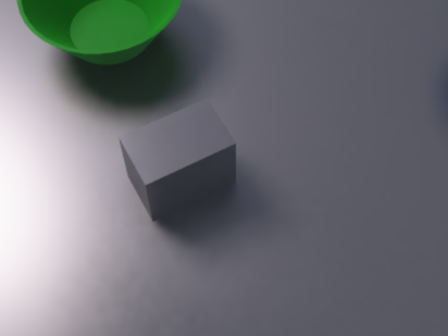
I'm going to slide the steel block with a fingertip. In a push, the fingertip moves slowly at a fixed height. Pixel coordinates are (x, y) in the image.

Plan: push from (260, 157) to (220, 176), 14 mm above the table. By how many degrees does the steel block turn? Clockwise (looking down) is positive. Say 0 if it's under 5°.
17

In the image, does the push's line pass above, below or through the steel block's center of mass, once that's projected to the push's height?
Below it

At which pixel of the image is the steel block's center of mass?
(179, 160)

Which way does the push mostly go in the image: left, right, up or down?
left
